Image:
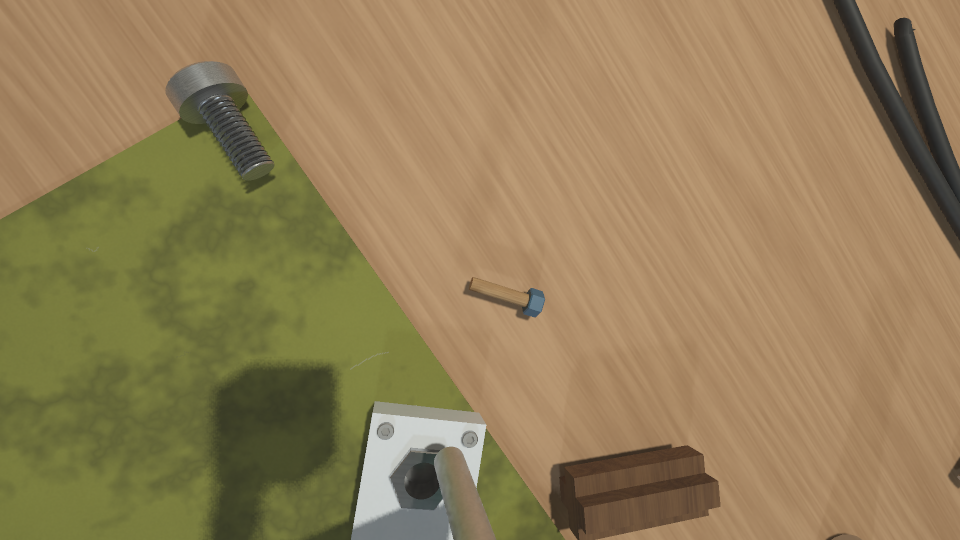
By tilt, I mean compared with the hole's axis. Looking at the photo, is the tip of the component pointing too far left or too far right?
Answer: It's pointing too far left.
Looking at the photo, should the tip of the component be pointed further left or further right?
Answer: It should be pointed further right.
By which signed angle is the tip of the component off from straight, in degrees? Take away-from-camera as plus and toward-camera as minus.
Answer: -10°
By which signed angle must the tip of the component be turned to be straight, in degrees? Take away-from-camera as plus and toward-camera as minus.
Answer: +10°
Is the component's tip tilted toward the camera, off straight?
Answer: Yes.
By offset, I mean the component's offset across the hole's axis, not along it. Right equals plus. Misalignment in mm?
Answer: 10 mm
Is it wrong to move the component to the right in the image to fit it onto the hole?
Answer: Yes
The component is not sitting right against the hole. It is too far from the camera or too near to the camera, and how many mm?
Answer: Too near to the camera, by 11 mm.
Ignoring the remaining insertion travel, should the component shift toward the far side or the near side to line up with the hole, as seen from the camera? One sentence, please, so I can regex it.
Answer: It should shift toward the far side.
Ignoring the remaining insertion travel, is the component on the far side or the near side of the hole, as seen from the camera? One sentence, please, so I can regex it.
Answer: It is on the near side.
